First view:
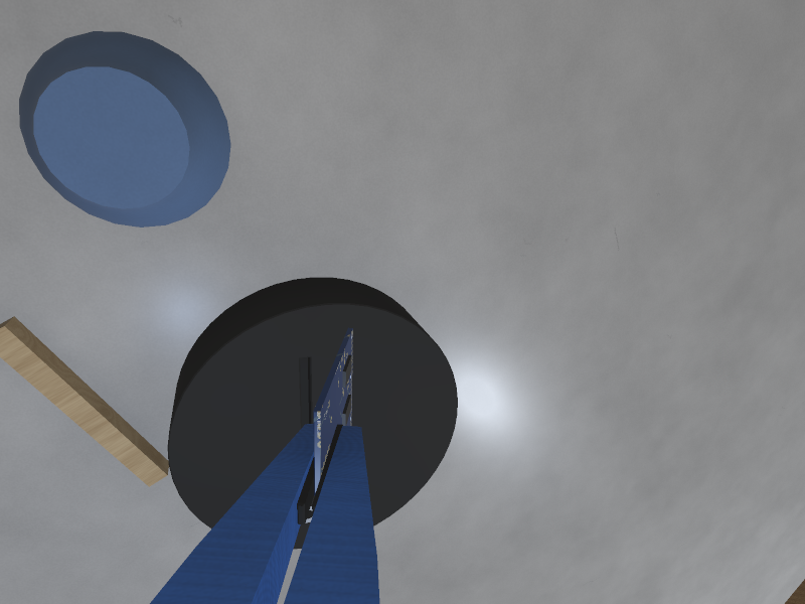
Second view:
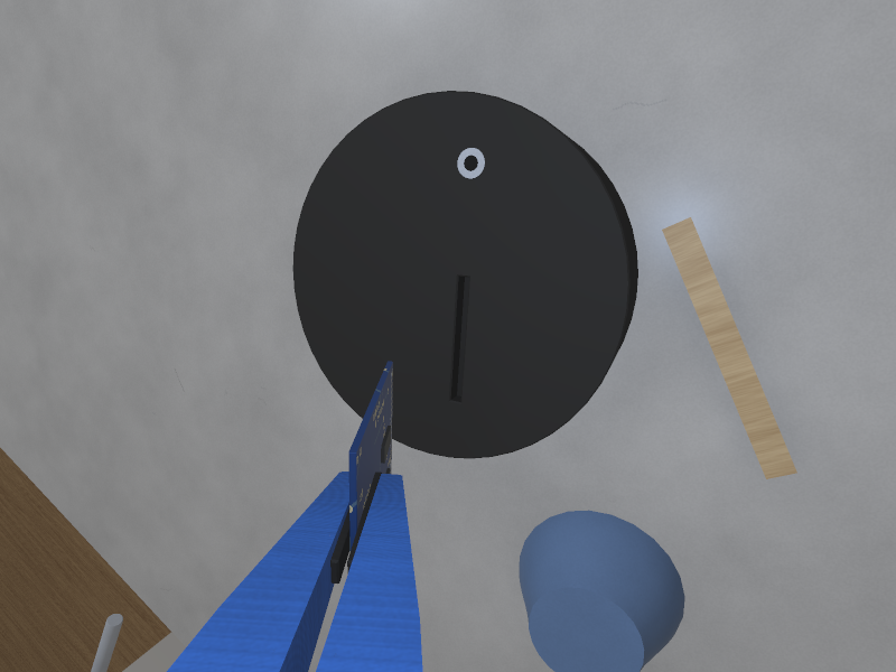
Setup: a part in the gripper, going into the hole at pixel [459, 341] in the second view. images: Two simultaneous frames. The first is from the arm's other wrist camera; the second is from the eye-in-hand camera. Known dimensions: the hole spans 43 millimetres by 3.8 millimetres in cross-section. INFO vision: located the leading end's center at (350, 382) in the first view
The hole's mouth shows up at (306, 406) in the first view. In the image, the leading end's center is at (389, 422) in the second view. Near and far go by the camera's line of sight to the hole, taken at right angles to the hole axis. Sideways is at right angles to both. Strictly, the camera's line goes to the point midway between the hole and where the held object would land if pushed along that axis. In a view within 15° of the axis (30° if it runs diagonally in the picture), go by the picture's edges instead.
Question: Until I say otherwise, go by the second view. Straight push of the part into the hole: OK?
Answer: No. Swing the part's tail end 16.4° up in the image and 15.3° away from the camera, pivoting on its leading end. Move the part 11 mm up in the image and 23 mm toward the camera. Then slide it straight in.
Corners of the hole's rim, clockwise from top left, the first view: (300, 359), (310, 357), (311, 449), (302, 450)
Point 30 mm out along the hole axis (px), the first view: (319, 453)
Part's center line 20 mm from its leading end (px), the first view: (340, 413)
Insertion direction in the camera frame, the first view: [-0.34, -0.36, 0.87]
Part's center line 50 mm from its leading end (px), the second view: (357, 526)
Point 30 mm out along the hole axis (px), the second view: (418, 362)
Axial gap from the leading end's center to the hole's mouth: 24 mm
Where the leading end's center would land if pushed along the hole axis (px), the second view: (424, 399)
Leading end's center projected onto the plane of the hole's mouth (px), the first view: (335, 351)
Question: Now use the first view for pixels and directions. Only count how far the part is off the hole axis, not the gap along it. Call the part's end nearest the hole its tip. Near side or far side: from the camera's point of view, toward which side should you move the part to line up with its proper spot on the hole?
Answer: Far side
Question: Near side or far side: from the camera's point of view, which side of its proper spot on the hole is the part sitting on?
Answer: Near side
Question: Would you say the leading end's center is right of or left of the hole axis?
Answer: Right
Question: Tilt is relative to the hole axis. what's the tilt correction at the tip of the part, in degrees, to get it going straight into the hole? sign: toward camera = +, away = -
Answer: +10.3°
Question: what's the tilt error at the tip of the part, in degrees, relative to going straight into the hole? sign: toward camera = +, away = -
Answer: -10.3°
